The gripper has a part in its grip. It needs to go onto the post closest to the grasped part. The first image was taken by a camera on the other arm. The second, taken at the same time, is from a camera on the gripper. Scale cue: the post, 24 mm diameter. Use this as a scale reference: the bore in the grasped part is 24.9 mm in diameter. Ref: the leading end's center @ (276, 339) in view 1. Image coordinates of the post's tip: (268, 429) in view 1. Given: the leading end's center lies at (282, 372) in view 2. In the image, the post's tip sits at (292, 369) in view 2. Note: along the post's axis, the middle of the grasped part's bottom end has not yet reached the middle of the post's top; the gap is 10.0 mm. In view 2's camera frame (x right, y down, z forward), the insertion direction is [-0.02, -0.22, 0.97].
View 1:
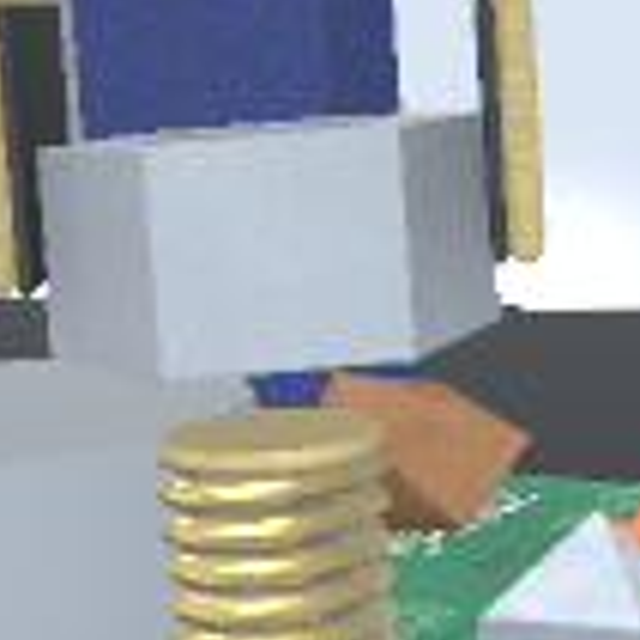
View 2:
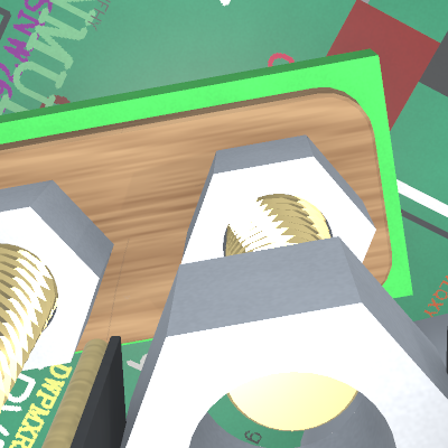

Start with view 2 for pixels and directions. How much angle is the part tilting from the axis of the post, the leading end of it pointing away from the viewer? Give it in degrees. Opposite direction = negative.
0

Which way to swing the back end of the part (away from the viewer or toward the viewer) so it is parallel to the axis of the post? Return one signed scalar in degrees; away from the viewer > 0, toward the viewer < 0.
0

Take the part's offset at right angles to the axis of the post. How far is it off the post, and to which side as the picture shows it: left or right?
1.6 mm to the left

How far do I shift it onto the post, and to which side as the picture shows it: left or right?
1.6 mm to the right

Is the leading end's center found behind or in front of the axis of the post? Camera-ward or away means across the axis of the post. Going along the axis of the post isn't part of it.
In front

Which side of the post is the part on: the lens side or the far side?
the lens side
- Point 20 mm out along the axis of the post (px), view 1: (253, 232)
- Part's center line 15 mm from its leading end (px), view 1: (263, 186)
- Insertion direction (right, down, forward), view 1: [0.08, 0.99, 0.09]
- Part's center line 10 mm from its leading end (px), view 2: (286, 414)
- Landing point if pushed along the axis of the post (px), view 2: (279, 338)
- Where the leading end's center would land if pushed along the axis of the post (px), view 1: (283, 440)

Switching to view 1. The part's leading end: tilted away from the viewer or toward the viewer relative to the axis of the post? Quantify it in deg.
0°

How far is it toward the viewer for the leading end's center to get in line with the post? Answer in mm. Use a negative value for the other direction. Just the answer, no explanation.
-5.7

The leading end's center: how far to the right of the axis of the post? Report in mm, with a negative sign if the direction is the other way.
1.4
